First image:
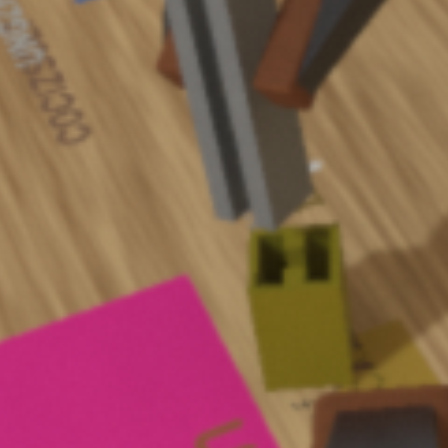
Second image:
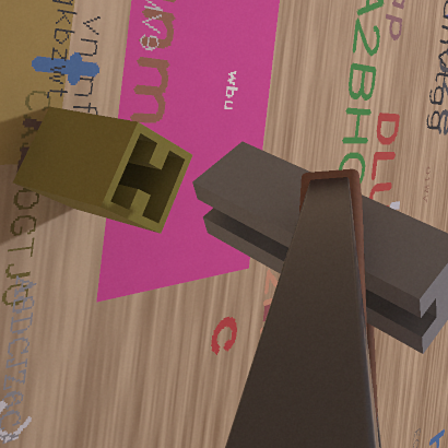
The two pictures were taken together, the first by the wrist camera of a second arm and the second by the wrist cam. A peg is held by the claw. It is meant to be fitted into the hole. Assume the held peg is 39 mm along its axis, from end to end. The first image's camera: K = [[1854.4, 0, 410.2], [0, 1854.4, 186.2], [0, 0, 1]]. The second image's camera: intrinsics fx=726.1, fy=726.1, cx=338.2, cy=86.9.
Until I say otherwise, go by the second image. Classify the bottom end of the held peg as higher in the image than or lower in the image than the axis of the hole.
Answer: Higher

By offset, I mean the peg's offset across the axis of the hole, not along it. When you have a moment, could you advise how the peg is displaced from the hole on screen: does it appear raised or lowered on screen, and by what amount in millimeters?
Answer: Raised, 1 mm
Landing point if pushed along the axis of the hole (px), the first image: [276, 267]
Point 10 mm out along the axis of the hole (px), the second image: [194, 189]
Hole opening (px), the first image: [293, 257]
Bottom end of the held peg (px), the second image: [224, 187]

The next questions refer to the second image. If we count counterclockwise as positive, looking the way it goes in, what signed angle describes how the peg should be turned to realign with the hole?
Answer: 31°

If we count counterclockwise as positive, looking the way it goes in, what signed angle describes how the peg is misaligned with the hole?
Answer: -31°

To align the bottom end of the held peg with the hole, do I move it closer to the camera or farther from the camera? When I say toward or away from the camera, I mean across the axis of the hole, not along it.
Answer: Closer

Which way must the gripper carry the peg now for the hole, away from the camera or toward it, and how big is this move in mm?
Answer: Toward the camera, 3 mm.
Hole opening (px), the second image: [149, 179]
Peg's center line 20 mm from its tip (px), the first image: [240, 89]
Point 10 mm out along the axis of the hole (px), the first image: [286, 210]
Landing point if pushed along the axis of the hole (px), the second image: [165, 173]
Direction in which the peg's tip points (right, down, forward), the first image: [0.14, 0.84, 0.52]

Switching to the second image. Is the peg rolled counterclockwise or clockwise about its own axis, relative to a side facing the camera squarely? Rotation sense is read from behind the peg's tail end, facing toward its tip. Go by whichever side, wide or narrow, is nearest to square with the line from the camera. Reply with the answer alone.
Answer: Clockwise
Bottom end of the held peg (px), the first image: [265, 205]

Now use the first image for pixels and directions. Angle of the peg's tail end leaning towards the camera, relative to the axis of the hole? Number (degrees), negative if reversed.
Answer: -11

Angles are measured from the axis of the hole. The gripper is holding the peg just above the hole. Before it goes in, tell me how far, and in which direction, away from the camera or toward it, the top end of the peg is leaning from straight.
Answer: 11 degrees, away from the camera
